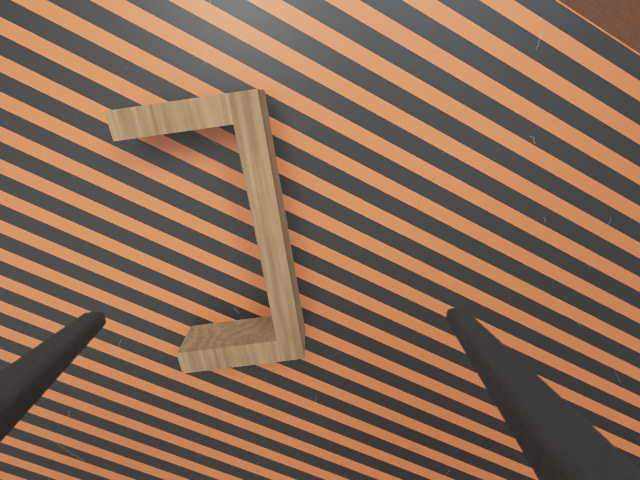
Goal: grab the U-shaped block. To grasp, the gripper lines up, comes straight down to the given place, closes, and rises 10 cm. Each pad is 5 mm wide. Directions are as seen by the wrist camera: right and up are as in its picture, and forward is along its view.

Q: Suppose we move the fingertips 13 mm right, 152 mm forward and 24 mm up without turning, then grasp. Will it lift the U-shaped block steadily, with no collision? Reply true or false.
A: true

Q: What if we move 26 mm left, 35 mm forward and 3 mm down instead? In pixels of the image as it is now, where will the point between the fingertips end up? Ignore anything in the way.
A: (211, 306)

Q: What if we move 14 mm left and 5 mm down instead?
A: (222, 335)

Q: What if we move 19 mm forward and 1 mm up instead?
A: (283, 303)

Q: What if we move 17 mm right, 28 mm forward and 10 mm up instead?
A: (338, 270)
